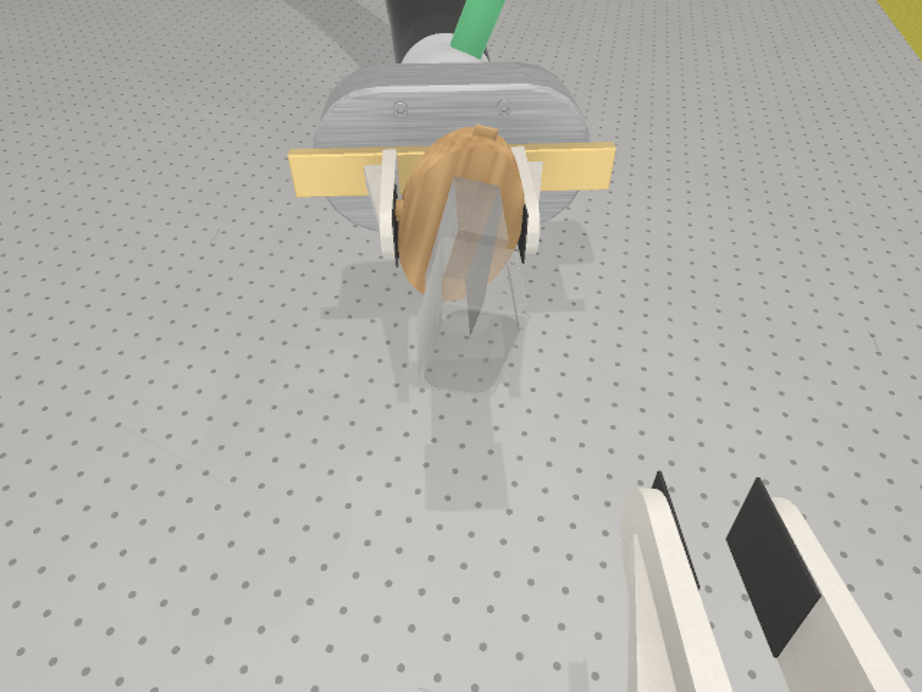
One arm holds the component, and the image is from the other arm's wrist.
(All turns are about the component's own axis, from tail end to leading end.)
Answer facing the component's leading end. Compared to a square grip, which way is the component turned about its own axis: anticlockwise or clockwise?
clockwise
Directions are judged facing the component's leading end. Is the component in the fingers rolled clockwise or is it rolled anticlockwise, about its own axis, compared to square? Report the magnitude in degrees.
15° clockwise
